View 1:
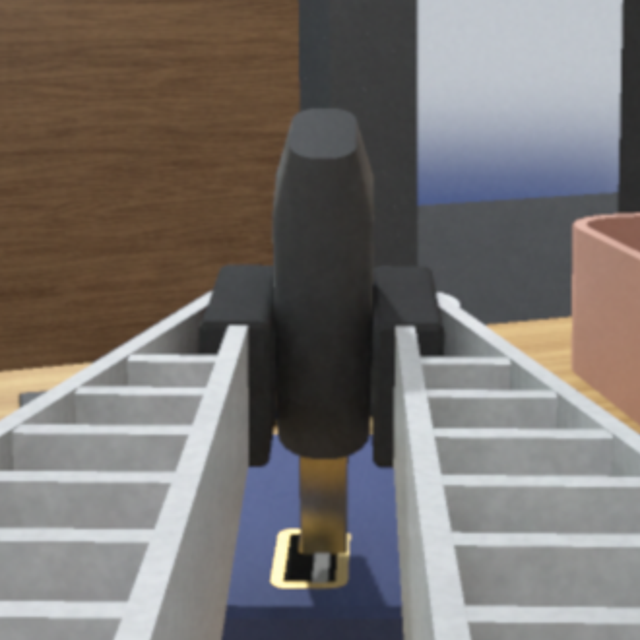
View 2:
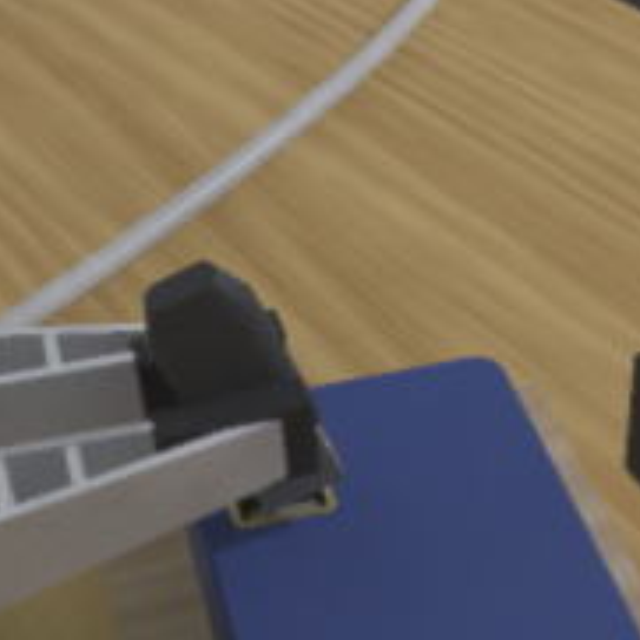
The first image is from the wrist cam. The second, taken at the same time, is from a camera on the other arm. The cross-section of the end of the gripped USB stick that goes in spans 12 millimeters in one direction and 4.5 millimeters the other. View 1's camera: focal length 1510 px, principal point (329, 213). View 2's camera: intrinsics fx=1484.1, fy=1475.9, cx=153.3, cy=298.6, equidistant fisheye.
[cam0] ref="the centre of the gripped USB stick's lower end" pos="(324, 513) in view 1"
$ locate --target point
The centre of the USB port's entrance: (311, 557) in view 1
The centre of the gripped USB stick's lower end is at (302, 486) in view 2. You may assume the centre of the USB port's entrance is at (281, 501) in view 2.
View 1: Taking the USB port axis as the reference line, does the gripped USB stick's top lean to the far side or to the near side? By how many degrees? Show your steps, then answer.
If it were straight, the gripped USB stick would be seen about 70° from end-on
It's seen about 50° from end-on
Its top leans 70 - 50 = 20° to the near side, so its leading end points to the far side
Answer: 20 deg to the near side

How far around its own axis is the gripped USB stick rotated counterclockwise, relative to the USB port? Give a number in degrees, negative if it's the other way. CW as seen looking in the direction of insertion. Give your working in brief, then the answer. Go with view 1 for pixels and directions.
Across its leading end, its midline runs from (301, 513) to (348, 513)
Matched to the USB port, that would run from (301, 512) to (348, 513)
So it's rolled about 1° counterclockwise
Answer: 1

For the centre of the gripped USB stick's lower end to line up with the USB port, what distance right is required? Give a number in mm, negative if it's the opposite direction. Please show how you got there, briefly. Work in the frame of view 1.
Leading end at (324, 513), USB port at (311, 557)
Gap along the axis ≈ 3.4 mm
Pushed straight in, it lands at (325, 546)
Its miss has a component of 13.5 px right
Scale that way ≈ 10.35 px/mm
Offset = 13.5 / 10.35 = 1.3 mm
Answer: -1.3

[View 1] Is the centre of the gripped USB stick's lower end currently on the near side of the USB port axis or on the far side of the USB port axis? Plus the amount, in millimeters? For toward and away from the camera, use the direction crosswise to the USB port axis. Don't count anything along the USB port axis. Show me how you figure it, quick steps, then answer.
View 1: leading end at (324, 513), USB port at (311, 557)
View 2: leading end at (302, 486), USB port at (281, 501)
Let g be the gap along the axis, d the offset away from view 1's camera, and s the offset to the right in view 1
s ≈ 1.3 mm
In view 1 it looks 4.2 mm out along the axis: 0.93 g + 0.37 d = 4.2
In view 2 it looks 3.1 mm across the axis (right is positive): 0.97 d + 0.22 s = 3.1
Solving: g = 3.4 mm, d = 2.9 mm
Answer: 2.9 mm to the far side

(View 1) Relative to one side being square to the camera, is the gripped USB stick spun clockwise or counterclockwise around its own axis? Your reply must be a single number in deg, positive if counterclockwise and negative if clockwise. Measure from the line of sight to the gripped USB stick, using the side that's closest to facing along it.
-1

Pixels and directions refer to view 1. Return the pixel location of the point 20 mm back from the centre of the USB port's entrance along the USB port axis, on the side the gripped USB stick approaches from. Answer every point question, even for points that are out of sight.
(309, 354)

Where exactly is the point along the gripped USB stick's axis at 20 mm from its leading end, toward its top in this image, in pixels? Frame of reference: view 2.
(247, 396)

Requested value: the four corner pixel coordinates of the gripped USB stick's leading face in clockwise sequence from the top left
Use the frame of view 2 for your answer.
(260, 493), (337, 457), (346, 479), (267, 516)

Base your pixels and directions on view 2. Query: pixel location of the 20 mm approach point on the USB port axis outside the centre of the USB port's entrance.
(275, 395)

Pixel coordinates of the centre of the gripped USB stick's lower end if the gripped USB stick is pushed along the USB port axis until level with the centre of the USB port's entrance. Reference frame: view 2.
(303, 503)

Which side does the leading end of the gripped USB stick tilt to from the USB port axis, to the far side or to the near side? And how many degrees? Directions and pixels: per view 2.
5 deg to the far side

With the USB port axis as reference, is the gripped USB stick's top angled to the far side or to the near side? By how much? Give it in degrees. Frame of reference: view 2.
5 deg to the near side
